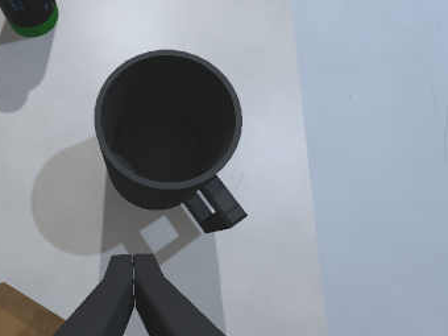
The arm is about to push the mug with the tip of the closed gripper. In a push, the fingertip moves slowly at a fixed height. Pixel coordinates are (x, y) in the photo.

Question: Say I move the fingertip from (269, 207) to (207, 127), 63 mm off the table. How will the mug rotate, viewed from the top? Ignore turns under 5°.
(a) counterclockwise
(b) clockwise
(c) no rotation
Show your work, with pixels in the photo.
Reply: In the photo, it goes mostly up.
The center of mass is at (165, 152). Projected to the push's height, it's at (167, 145).
The push's line passes right of the center of mass.
Pushing up, right of the center of mass, turns it counterclockwise.
Answer: a
